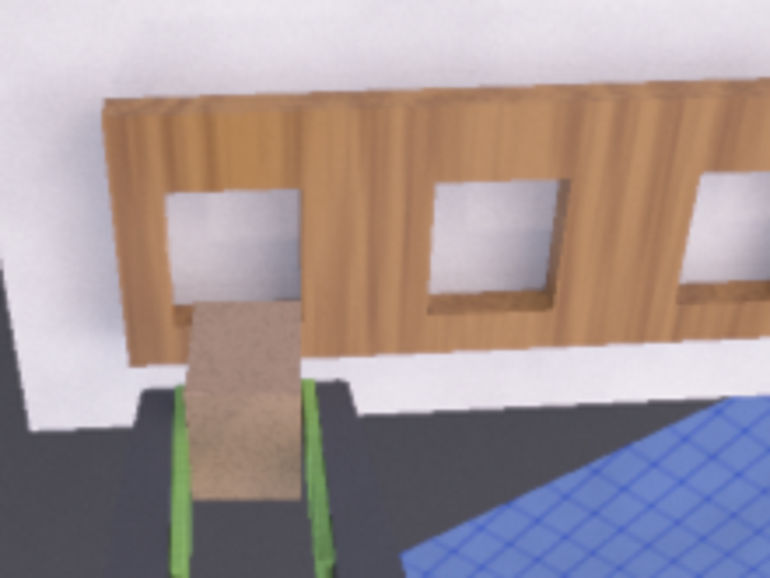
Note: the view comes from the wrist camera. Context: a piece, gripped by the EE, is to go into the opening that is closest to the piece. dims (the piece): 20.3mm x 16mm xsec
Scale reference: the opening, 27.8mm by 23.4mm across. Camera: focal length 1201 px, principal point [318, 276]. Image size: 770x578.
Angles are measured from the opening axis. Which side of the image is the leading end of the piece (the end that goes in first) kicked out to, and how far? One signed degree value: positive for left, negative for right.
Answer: -3.7°
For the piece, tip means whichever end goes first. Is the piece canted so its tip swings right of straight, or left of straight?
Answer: Right
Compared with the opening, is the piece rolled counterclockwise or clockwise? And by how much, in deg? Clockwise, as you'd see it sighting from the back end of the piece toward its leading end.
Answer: 0.0°
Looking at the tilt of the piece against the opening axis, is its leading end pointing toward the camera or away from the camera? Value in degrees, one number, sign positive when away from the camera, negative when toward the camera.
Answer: -1.2
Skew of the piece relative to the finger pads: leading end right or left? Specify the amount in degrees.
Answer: right, 3.7°
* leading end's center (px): [249, 352]
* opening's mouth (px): [235, 260]
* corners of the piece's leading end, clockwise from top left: [194, 300], [300, 300], [301, 401], [202, 401]
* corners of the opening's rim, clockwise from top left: [162, 194], [302, 188], [302, 321], [173, 327]
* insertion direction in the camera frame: [-0.08, -0.56, 0.82]
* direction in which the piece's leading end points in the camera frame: [-0.01, -0.58, 0.82]
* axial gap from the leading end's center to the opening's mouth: 26.3 mm
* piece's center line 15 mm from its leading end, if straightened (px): [252, 415]
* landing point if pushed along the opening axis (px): [245, 260]
